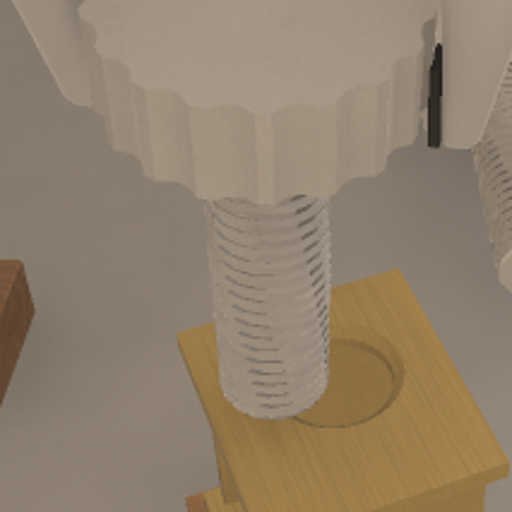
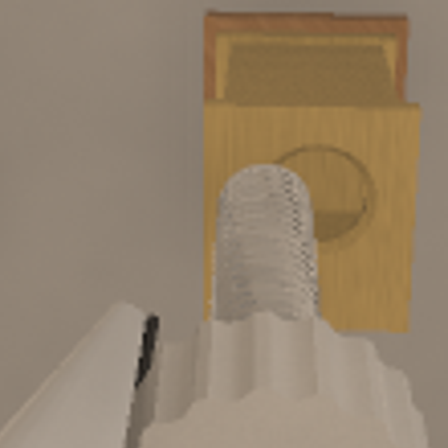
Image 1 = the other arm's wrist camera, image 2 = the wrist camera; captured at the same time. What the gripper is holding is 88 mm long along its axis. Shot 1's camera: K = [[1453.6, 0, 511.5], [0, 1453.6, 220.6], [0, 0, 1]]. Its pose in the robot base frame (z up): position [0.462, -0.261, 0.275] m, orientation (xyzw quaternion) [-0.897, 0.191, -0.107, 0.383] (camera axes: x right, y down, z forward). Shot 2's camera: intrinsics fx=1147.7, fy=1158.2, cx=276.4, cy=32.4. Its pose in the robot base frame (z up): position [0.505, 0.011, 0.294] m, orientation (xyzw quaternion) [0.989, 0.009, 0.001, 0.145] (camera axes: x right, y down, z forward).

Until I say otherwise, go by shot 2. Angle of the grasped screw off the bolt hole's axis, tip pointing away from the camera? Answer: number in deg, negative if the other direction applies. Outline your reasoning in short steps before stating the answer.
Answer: If it were straight, the grasped screw would be seen about 25° from end-on
It's seen about 30° from end-on
Its tail end leans 30 - 25 = 5° away from the camera, so its tip points toward the camera
Answer: -5
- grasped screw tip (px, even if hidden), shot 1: (274, 377)
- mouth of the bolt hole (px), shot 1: (335, 373)
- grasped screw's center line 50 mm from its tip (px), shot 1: (267, 185)
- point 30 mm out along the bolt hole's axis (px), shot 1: (328, 257)
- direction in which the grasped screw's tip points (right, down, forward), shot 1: [-0.10, 0.67, 0.73]
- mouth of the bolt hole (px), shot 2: (317, 201)
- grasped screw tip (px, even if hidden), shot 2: (264, 203)
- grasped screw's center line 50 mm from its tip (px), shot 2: (266, 356)
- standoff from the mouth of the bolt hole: 3.4 mm
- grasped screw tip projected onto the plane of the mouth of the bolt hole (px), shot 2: (264, 197)
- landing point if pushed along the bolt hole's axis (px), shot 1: (276, 389)
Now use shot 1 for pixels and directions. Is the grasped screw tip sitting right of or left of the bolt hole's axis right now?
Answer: left
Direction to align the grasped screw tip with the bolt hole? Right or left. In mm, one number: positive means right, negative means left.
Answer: +10.9
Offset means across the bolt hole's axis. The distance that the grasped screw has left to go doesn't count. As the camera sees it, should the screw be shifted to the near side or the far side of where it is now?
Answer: the far side
